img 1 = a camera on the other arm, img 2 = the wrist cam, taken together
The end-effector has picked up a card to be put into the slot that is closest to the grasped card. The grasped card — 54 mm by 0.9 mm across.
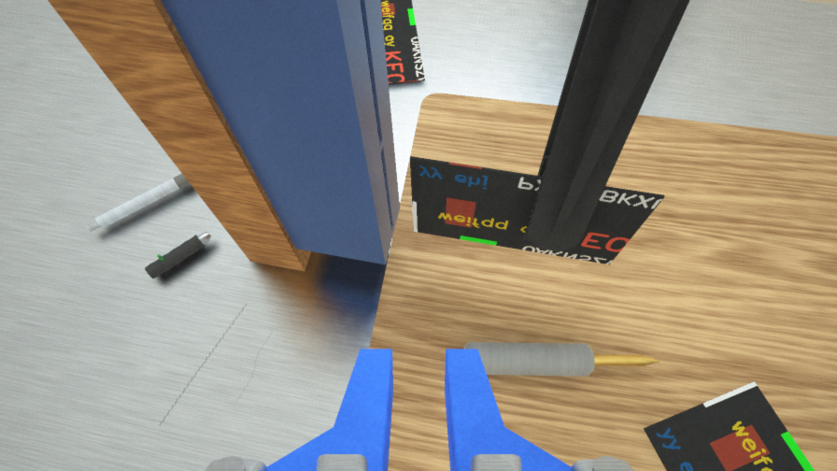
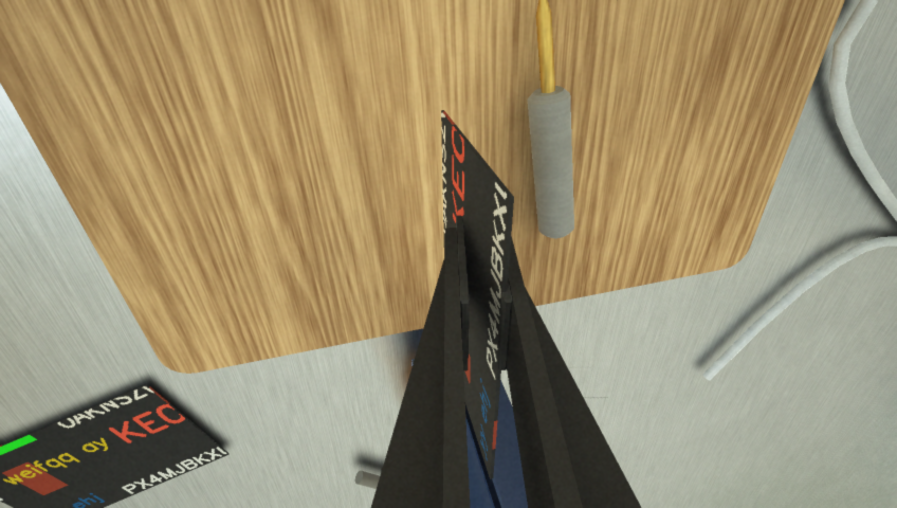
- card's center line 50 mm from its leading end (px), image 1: [538, 219]
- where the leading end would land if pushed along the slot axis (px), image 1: [389, 194]
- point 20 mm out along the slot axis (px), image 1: [437, 202]
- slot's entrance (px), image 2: [472, 425]
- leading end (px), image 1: [412, 198]
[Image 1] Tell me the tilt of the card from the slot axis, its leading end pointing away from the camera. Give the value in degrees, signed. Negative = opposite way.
0.0
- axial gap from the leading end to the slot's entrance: 9.4 mm
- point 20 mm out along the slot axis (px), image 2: [473, 384]
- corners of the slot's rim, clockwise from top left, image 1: [382, 149], [392, 225], [391, 228], [381, 153]
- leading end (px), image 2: [466, 401]
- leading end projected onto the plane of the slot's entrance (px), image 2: [465, 419]
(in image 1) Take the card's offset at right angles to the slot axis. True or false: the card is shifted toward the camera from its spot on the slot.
False
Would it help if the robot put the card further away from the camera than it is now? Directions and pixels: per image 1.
No
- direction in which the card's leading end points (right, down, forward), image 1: [-0.98, -0.17, 0.11]
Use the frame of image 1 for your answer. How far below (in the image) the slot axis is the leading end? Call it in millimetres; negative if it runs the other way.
0.2
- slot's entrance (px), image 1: [387, 193]
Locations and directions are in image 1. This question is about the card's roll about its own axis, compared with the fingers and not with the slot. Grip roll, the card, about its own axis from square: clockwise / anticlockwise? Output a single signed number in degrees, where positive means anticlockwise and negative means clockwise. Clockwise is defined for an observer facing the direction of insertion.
12.7
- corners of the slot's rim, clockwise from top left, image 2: [450, 366], [455, 365], [501, 505], [494, 506]
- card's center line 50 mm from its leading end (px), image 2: [467, 276]
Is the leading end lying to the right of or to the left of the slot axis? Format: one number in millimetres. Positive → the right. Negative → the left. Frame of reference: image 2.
-2.2
